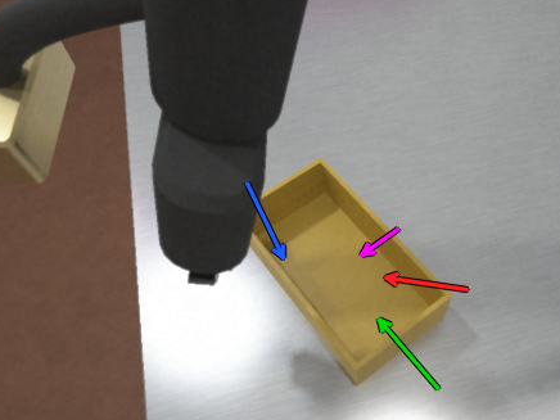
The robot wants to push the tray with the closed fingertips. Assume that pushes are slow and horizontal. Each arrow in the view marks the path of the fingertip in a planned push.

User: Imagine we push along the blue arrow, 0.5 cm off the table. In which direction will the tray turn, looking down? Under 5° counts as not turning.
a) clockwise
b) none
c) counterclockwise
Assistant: c

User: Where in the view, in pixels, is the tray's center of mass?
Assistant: [339, 269]
